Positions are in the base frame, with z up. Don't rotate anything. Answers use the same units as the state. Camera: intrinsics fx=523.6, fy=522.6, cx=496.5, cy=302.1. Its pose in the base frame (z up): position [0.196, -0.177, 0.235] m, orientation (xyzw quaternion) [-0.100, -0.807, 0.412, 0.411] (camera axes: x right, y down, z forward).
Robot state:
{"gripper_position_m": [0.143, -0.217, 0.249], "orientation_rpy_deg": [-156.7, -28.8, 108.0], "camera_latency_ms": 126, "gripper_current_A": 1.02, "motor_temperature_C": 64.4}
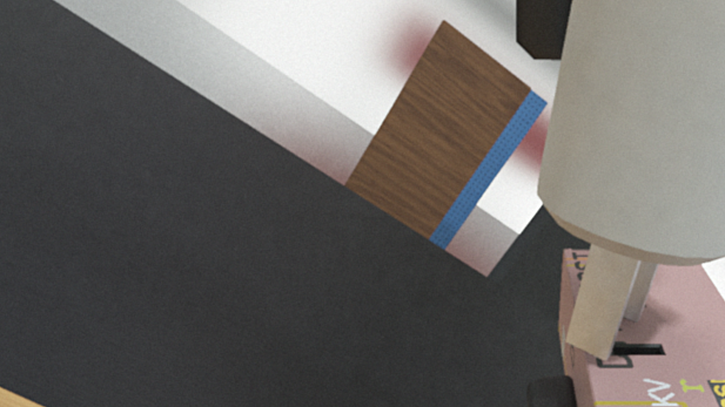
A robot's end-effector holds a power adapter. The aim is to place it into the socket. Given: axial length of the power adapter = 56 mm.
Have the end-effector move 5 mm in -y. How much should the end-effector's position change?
[0.000, -0.005, 0.000]
